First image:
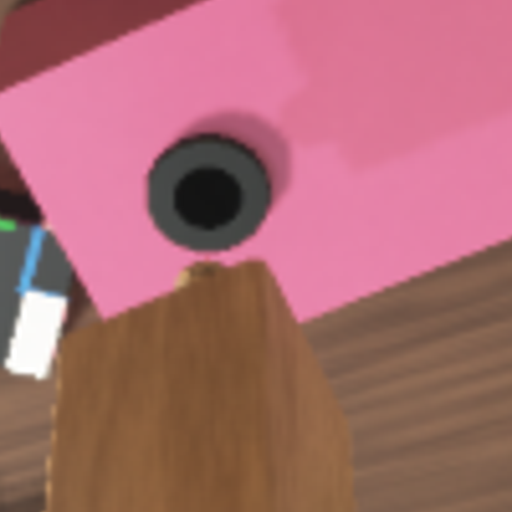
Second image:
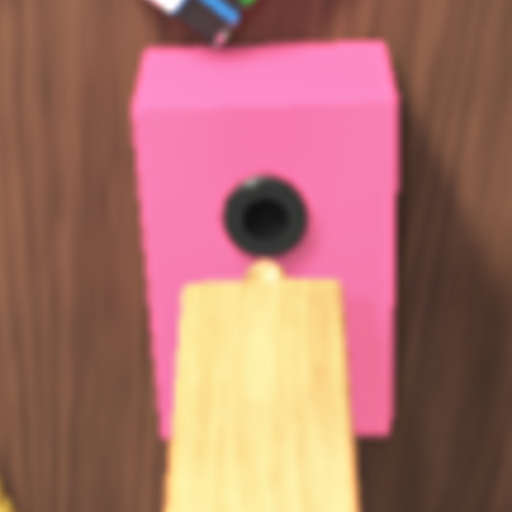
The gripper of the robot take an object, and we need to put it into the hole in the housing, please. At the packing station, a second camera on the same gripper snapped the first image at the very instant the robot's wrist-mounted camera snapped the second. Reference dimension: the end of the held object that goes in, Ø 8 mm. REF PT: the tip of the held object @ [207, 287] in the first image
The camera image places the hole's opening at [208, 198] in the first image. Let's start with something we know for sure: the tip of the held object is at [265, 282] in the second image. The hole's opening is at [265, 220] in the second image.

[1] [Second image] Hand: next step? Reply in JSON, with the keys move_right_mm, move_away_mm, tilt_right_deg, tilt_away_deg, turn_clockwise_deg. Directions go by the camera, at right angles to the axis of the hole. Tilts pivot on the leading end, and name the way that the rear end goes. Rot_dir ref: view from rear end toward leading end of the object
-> {"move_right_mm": 0.0, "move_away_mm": 0.0, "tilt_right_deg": 0, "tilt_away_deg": 0, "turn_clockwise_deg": 0}
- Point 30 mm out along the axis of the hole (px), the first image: [207, 304]
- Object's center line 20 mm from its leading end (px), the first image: [206, 369]
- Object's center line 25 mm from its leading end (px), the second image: [265, 355]
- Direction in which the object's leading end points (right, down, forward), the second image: [0.00, -0.58, 0.82]
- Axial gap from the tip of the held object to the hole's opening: 25.6 mm
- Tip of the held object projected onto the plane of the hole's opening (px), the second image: [265, 220]
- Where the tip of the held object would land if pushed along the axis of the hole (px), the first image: [208, 198]
